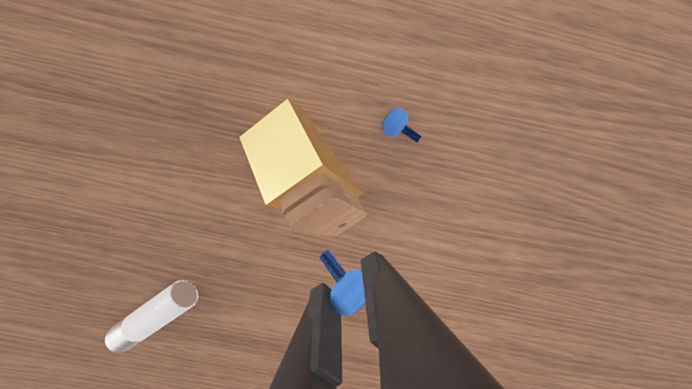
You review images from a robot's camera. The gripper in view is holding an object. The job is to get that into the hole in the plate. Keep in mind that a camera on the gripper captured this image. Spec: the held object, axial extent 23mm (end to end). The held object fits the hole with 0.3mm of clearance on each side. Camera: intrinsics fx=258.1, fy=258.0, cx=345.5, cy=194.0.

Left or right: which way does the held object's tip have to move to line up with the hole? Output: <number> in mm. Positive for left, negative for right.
-12.8
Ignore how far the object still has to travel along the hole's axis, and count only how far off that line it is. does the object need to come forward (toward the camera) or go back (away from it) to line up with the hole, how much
back, 46.2 mm
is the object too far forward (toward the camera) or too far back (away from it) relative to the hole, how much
too far forward, 46.2 mm
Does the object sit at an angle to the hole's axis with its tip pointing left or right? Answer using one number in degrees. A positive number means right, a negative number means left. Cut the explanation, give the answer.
-11
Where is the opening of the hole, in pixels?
(341, 225)
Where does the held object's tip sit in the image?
(324, 254)
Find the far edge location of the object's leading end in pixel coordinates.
(326, 256)
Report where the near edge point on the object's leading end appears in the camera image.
(322, 252)
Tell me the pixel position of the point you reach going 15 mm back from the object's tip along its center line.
(347, 286)
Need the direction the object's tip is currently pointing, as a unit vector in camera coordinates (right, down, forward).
[-0.58, -0.62, 0.52]
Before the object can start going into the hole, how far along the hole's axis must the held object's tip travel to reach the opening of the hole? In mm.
21.2 mm
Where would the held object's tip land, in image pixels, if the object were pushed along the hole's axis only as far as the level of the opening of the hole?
(303, 207)
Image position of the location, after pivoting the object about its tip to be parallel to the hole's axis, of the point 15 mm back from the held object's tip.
(341, 292)
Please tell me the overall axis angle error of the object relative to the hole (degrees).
16
